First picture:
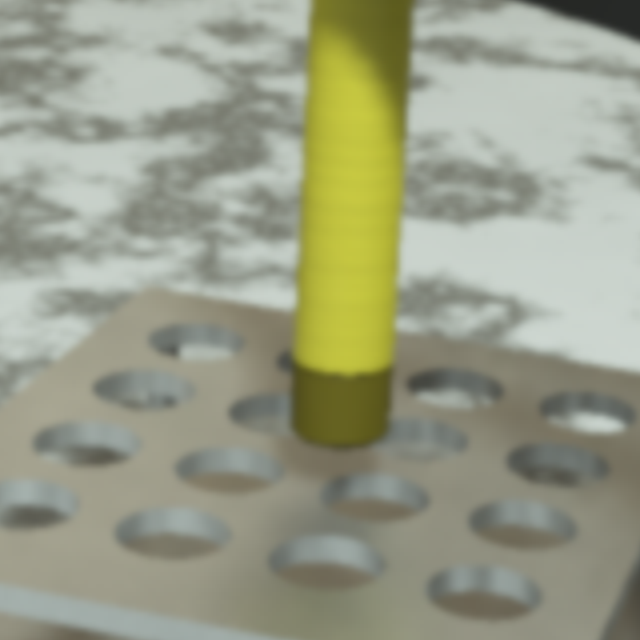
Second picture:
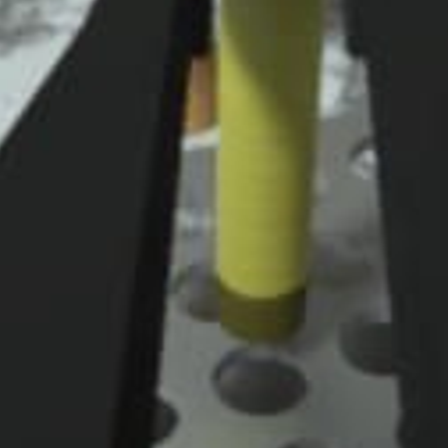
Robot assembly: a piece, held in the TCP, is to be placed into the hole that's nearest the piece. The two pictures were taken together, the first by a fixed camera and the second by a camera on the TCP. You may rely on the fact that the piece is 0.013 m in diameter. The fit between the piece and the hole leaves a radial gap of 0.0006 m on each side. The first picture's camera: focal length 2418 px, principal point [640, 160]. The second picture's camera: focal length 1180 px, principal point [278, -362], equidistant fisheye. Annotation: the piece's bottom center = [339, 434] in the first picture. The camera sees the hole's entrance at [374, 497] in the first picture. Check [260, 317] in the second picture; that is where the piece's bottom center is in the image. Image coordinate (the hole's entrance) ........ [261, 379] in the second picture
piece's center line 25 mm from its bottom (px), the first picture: [349, 249]
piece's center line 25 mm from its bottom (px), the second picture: [265, 189]
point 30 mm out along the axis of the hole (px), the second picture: [259, 238]
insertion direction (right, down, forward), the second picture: [0.00, 0.96, 0.27]
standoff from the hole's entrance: 6.8 mm
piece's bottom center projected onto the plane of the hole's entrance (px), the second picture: [261, 346]
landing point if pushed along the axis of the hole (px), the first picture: [335, 481]
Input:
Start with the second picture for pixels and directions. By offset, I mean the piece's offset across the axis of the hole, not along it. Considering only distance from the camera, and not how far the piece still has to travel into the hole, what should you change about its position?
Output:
Move it closer to the camera
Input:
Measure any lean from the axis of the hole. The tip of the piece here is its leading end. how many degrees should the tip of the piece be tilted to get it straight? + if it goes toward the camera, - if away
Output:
-3°
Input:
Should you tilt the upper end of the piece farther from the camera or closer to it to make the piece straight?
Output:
closer
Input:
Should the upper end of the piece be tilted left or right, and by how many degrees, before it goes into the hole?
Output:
Left, 2 degrees
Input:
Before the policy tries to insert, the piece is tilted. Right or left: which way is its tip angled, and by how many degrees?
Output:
Left, 2 degrees
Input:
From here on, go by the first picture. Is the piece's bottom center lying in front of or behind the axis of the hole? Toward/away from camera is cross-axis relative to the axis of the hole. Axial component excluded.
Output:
behind
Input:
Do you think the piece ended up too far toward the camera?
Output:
No
